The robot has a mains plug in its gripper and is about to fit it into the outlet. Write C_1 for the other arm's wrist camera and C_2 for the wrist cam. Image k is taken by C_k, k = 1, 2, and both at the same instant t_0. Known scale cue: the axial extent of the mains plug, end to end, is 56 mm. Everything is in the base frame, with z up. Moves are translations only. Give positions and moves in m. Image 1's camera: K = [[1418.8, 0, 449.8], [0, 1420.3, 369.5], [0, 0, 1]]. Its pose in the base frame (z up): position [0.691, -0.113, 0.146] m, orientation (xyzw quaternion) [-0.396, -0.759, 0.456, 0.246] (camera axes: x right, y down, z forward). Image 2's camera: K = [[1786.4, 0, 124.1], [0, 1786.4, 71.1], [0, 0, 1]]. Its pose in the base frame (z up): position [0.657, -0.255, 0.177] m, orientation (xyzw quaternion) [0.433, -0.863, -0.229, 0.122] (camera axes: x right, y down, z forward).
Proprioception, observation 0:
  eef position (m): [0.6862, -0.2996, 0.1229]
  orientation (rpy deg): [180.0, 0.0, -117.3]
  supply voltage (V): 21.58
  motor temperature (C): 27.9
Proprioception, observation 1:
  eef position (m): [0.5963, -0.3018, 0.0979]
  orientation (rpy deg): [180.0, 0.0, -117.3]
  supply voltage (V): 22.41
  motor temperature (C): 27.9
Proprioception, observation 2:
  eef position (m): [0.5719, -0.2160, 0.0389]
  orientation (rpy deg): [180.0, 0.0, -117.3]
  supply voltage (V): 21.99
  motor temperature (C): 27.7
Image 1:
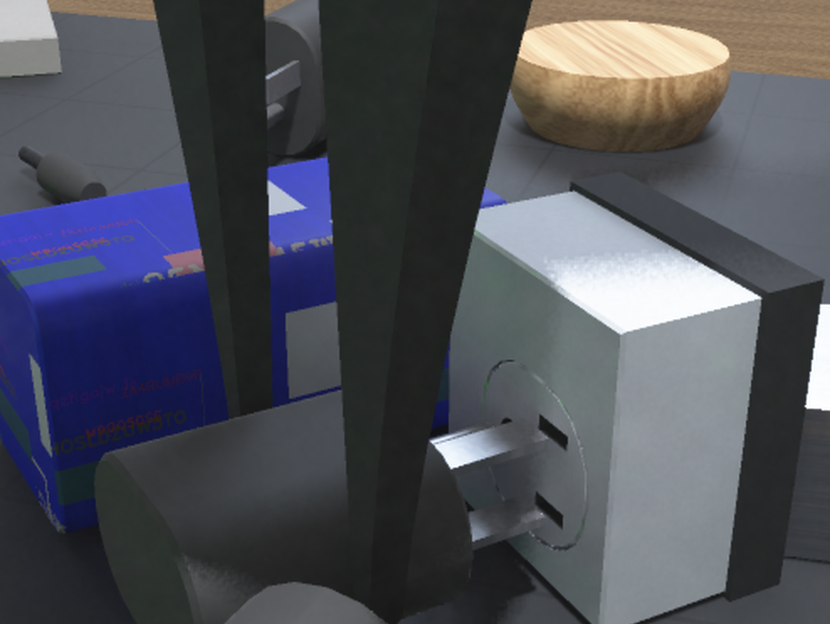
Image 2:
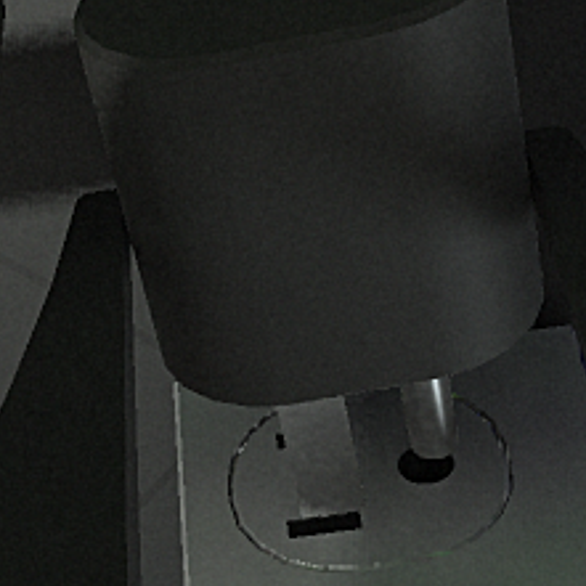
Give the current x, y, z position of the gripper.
[0.5719, -0.2160, 0.0389]
